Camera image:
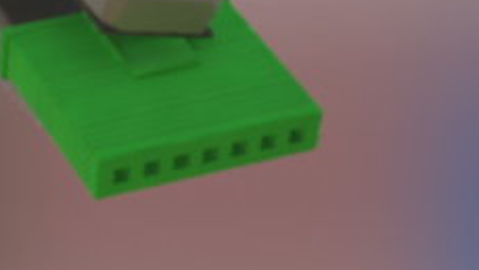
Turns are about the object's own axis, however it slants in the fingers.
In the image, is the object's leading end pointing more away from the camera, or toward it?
toward
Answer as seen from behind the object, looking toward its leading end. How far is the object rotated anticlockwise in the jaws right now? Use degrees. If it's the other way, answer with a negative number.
-15
